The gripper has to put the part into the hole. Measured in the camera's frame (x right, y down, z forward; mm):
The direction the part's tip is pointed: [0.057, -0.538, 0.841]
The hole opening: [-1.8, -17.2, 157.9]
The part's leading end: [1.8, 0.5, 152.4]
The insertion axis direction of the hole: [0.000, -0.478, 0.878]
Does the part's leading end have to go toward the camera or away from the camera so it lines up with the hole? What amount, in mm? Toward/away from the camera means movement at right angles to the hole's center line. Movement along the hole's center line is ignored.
Toward, 12.9 mm
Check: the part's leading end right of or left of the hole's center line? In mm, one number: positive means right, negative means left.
3.6
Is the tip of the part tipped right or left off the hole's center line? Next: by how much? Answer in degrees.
Right, 3°
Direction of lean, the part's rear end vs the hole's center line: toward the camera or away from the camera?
Away
